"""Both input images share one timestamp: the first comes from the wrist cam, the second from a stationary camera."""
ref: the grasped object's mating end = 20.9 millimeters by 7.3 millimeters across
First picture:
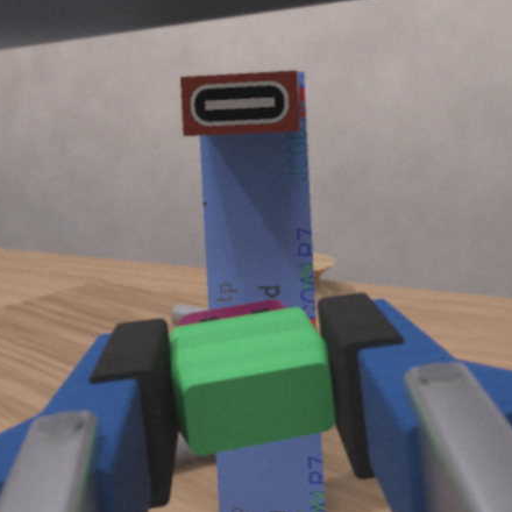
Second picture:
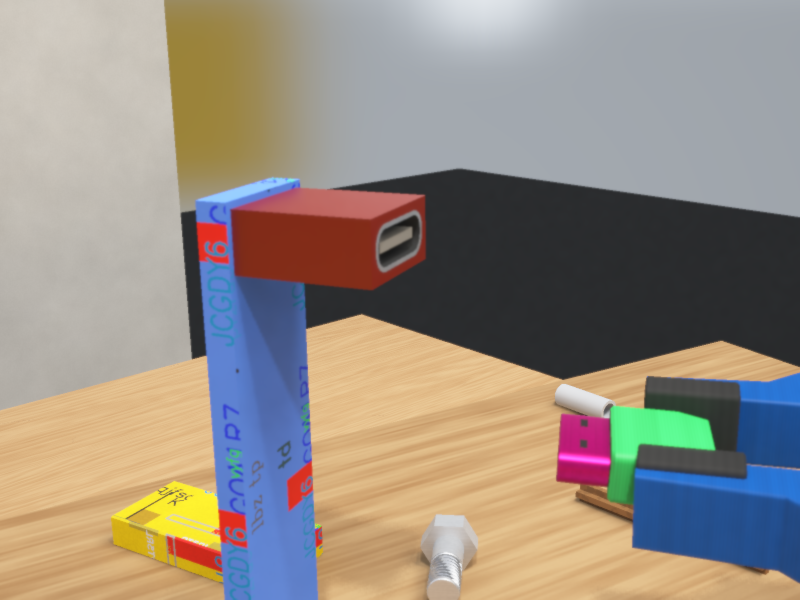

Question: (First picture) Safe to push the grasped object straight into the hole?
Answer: No. Swing the grasped object's back end 14° left and 2° up in the image, pivoting on its leading end. Roll it 4° clockwise, as seen from its back end. Move the grasped object 2.7 mm left and 41.2 mm up in the image. Then push it straight in.

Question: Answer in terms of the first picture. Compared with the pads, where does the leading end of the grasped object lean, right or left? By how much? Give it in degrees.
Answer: Left, 5°
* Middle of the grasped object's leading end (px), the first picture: [233, 324]
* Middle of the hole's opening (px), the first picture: [239, 103]
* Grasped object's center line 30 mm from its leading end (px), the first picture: [260, 407]
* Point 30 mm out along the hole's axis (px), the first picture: [222, 101]
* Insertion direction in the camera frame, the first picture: [0.10, -0.03, 0.99]
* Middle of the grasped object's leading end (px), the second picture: [558, 446]
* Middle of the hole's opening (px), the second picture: [399, 240]
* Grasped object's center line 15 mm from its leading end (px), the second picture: [632, 454]
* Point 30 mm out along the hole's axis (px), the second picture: [538, 251]
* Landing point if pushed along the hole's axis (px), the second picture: [404, 421]
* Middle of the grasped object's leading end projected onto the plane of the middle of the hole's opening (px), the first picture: [250, 275]

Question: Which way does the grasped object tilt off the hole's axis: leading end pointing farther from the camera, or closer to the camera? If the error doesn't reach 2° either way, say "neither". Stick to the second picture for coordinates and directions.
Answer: Closer

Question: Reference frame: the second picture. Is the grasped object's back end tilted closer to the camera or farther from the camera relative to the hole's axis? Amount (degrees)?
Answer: Farther, 14°
